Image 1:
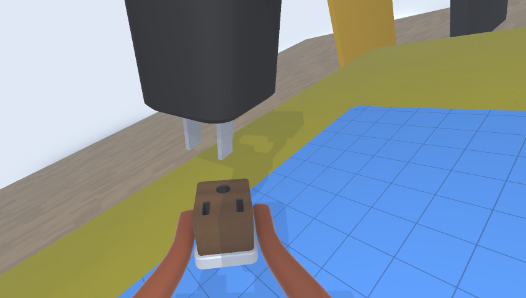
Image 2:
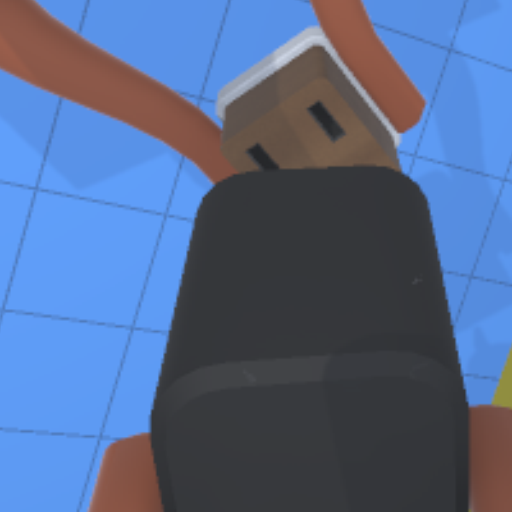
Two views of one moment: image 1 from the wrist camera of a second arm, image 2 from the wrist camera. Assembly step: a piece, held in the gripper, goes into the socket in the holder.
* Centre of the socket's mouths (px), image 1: [223, 197]
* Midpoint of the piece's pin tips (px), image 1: [218, 145]
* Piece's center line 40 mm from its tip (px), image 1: [212, 16]
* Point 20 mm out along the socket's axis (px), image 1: [219, 153]
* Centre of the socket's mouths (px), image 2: [314, 164]
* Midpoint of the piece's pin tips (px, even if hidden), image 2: [320, 228]
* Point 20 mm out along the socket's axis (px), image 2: [319, 218]
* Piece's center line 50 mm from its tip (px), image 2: [320, 448]
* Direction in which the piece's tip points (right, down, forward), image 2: [-0.14, -0.47, 0.87]
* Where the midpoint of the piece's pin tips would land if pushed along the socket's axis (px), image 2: [314, 164]
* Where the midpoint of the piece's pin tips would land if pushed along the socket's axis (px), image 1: [223, 197]
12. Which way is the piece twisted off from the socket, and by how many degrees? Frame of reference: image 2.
Clockwise, 33°
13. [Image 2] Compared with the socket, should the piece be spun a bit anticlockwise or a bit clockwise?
anticlockwise
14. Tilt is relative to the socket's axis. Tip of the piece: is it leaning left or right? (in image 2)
Right.
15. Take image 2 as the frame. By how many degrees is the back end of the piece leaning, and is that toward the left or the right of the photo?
3°, toward the left.
